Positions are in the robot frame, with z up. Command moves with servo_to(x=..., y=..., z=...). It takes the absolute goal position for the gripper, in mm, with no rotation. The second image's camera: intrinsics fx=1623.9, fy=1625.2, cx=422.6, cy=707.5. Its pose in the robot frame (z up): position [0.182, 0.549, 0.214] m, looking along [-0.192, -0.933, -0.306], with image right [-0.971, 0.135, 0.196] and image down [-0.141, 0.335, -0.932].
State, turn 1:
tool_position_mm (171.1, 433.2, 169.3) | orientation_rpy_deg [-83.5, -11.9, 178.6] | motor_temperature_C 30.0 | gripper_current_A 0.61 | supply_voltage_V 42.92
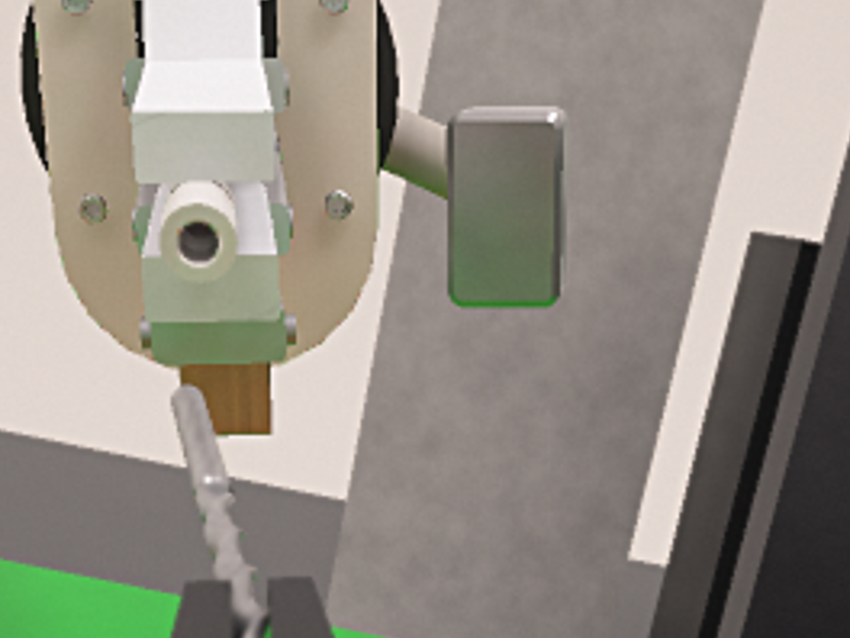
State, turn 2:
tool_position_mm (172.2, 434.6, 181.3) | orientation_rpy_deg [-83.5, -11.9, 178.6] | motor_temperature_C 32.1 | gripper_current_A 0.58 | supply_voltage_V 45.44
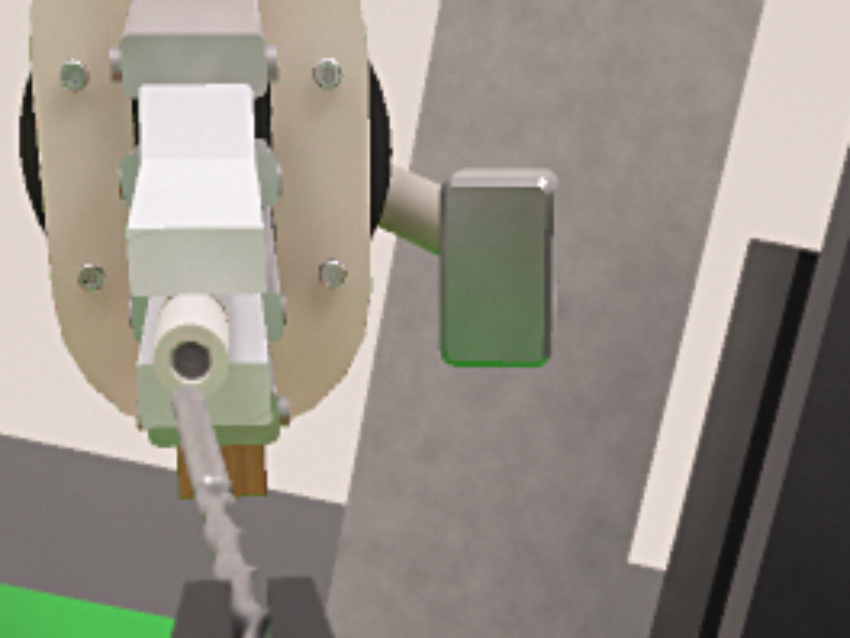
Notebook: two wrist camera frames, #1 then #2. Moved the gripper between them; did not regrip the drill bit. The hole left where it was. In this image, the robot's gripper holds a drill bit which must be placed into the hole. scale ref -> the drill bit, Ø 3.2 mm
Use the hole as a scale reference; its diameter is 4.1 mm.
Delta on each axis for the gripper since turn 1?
(1.1, 1.4, 12.0)
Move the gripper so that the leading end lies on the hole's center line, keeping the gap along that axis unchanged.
servo_to(x=172.1, y=434.7, z=182.3)
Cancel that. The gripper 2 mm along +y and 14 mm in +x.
servo_to(x=186.2, y=436.6, z=181.3)
